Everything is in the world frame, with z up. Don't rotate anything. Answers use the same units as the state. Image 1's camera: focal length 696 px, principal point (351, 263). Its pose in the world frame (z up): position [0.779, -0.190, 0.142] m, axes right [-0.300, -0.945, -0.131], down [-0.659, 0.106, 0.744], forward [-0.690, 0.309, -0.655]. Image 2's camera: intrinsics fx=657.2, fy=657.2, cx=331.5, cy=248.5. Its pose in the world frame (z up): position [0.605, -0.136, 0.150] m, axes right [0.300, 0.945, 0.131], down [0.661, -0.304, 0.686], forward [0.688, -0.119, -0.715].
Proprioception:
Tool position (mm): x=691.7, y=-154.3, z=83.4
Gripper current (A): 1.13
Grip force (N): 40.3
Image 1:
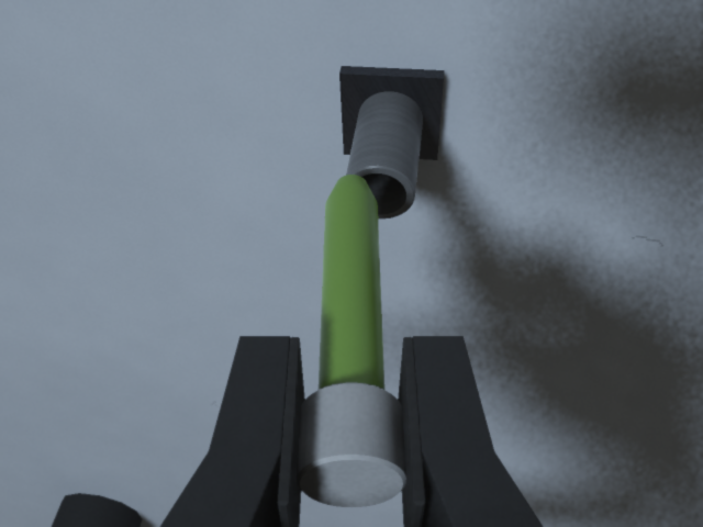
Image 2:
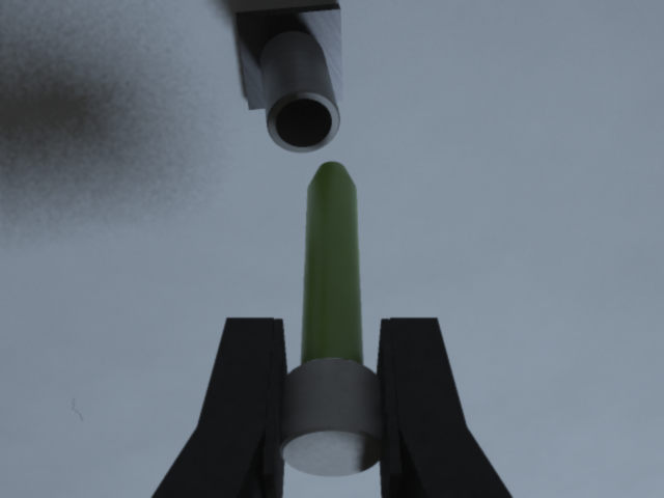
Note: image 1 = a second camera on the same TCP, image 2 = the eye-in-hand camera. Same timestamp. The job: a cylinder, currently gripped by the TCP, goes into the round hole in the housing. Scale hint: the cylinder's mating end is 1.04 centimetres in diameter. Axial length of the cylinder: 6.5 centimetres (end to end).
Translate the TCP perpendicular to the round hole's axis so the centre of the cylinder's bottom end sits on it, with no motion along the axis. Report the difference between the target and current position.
x=-9.3, y=-2.4, z=0.0
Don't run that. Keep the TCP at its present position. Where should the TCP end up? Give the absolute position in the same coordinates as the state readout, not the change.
x=691.7, y=-154.3, z=83.4
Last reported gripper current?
1.13 A
